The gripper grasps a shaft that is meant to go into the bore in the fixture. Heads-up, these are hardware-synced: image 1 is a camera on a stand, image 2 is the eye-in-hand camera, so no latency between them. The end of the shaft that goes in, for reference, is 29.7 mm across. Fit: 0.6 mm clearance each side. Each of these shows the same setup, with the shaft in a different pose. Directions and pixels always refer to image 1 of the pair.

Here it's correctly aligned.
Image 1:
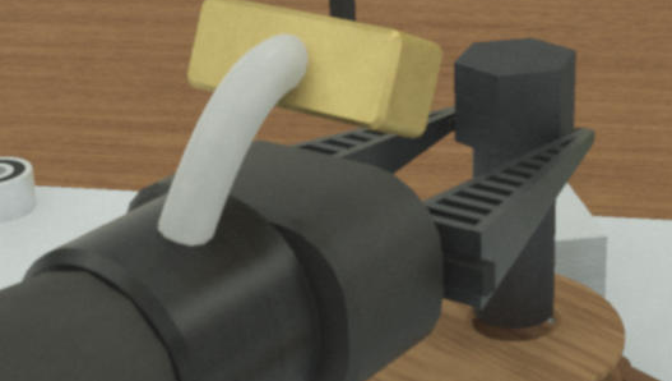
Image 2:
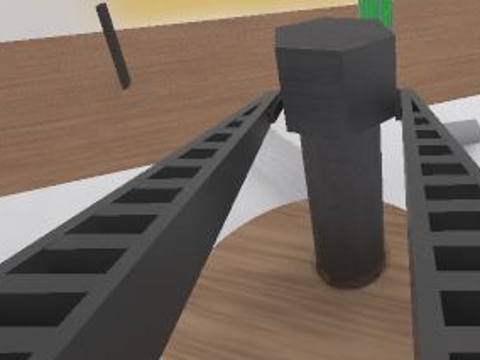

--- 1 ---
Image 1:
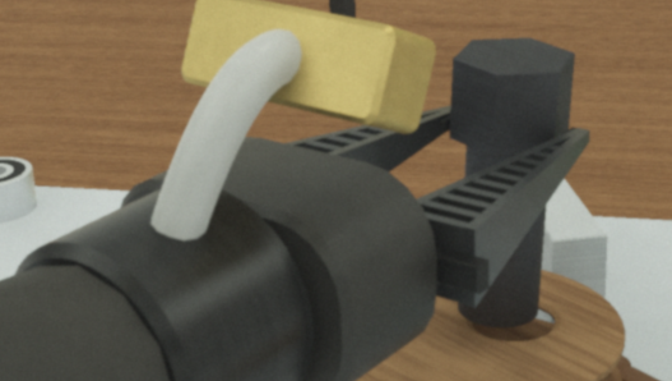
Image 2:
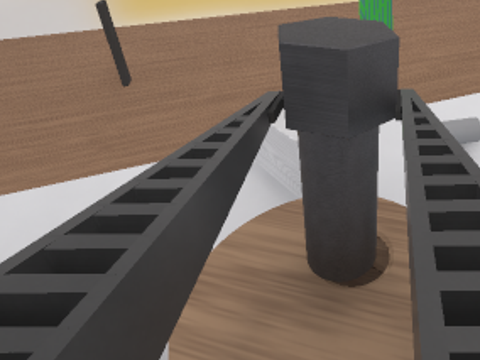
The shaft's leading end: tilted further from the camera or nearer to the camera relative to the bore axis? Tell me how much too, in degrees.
0°
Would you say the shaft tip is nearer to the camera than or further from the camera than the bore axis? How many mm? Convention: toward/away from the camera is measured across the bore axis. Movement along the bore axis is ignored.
0 mm
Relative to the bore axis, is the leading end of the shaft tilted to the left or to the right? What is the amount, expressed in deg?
Left, 3°
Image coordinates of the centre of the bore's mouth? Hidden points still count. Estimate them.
(513, 318)

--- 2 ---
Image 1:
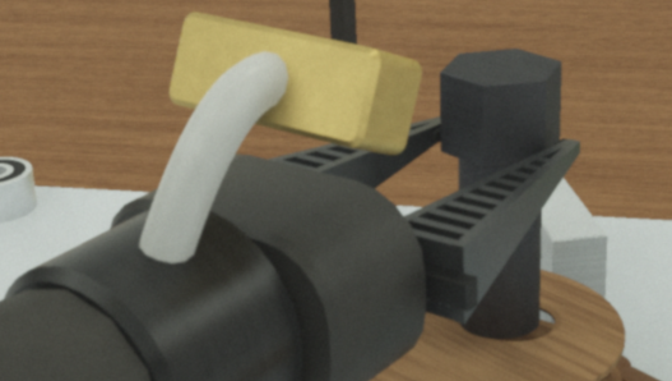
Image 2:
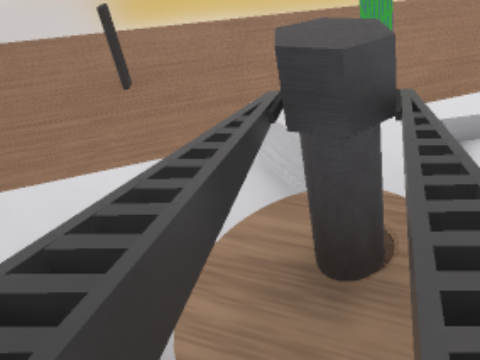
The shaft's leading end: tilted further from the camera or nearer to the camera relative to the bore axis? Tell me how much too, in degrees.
Nearer, 1°
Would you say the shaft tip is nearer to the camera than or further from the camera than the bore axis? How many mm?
Nearer, 2 mm
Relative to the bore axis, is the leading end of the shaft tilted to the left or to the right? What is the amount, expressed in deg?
0°
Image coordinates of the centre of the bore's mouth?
(513, 318)

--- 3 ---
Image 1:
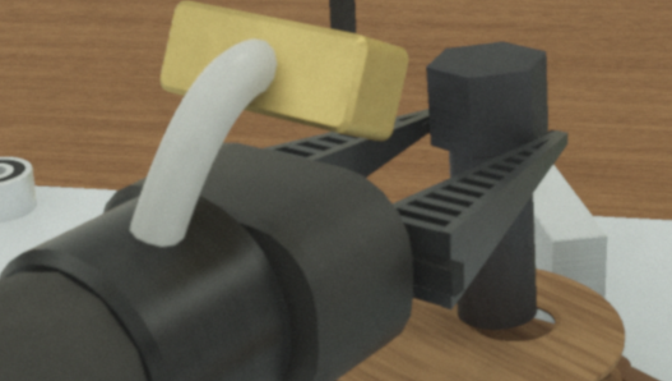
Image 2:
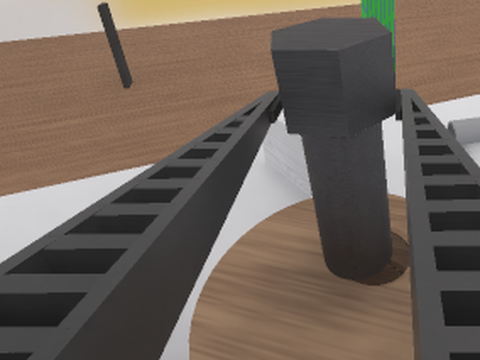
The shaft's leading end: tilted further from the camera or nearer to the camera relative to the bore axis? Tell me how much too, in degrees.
Nearer, 1°
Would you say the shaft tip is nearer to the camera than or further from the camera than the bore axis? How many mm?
Further, 4 mm
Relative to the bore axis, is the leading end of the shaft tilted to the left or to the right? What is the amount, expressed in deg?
Right, 2°
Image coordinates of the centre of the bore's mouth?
(513, 318)
